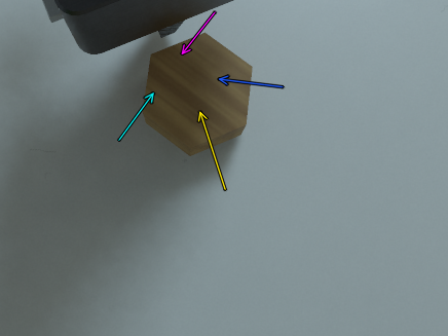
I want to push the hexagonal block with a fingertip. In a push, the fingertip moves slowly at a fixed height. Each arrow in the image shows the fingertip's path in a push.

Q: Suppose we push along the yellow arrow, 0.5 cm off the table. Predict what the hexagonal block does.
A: It slides along with almost no turn.
